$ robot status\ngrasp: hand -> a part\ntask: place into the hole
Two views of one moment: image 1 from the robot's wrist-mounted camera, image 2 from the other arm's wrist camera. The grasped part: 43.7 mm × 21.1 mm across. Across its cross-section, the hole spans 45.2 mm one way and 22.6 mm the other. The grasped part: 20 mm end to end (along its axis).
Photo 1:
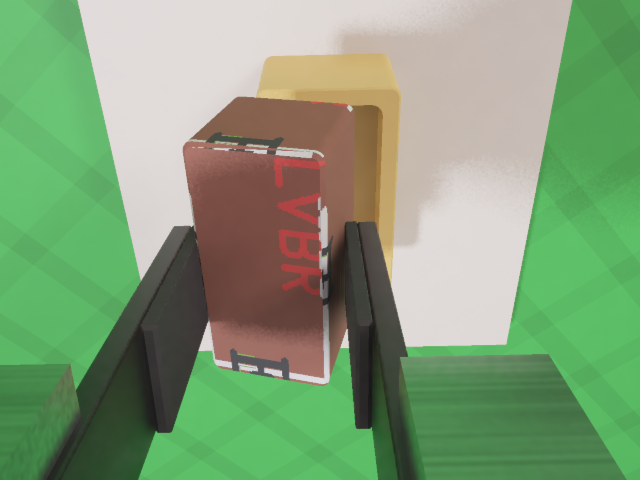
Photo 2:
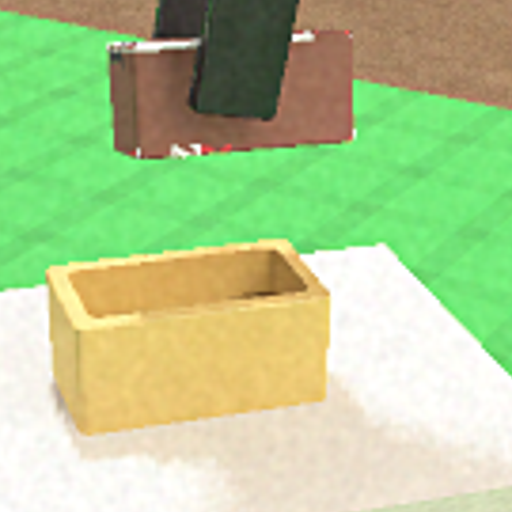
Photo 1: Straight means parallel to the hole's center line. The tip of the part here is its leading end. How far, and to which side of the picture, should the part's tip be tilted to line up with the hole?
15.0° to the left

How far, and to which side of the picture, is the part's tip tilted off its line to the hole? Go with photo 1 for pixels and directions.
15.0° to the right

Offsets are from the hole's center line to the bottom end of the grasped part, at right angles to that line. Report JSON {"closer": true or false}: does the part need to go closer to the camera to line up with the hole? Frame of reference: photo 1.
{"closer": false}

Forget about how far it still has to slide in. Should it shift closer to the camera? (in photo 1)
No

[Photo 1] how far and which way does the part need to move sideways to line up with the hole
6 mm right

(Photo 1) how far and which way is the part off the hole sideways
6 mm left
